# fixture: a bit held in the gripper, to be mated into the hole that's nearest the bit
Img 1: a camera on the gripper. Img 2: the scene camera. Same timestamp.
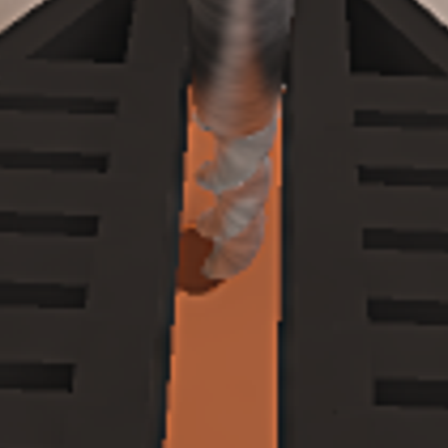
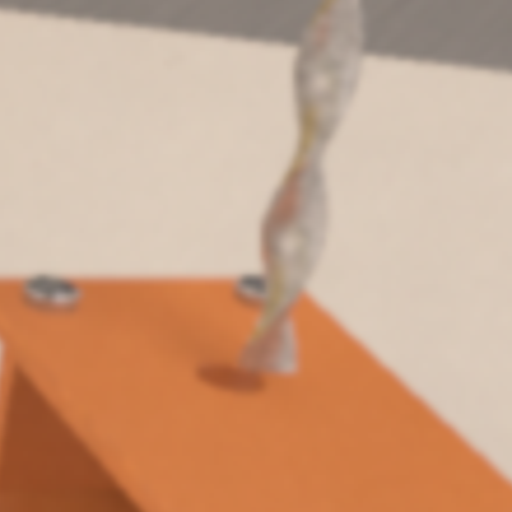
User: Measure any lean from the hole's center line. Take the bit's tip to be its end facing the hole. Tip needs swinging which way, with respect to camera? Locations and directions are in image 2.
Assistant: Away from the camera.

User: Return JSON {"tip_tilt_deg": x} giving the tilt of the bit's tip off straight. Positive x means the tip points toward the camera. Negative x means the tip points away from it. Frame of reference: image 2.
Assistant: {"tip_tilt_deg": 6}

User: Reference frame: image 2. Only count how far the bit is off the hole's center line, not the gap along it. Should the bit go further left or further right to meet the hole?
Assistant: left

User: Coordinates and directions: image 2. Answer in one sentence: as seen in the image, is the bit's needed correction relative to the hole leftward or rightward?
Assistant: Its needed correction is leftward.

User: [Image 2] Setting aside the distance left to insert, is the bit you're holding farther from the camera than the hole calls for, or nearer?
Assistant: Nearer

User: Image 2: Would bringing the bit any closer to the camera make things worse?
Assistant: Yes

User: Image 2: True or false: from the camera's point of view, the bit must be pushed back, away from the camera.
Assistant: True
